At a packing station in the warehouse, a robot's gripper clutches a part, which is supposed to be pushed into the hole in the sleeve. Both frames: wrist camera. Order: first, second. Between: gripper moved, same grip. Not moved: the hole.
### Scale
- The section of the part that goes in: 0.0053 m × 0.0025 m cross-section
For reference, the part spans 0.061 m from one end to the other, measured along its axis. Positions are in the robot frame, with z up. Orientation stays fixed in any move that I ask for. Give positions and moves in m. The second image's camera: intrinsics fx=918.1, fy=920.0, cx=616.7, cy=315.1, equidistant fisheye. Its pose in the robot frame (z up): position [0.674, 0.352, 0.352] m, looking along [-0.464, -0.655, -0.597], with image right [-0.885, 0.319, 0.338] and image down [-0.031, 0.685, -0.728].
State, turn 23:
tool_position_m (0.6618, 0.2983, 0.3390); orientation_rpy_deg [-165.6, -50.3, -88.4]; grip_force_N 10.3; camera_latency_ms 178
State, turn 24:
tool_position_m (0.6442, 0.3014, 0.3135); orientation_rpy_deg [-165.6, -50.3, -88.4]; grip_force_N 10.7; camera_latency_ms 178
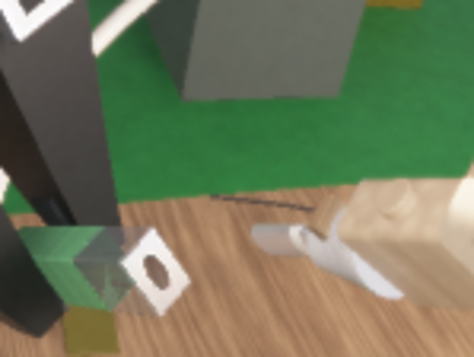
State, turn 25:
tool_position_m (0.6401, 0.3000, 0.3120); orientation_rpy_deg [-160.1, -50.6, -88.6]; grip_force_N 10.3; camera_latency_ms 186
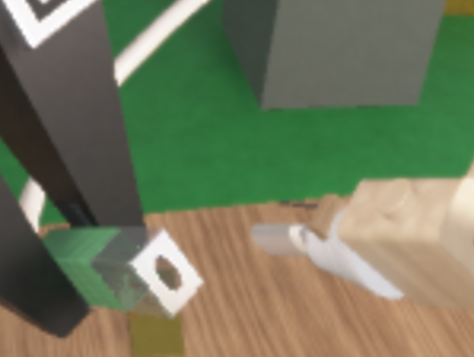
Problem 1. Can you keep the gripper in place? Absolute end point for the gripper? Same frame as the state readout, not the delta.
(0.6401, 0.3000, 0.3120)
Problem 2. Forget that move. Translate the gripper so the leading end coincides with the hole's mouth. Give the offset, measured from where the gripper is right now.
(0.0116, -0.0099, -0.0143)
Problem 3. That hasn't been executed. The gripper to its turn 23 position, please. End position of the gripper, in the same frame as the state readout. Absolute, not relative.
(0.6618, 0.2983, 0.3390)
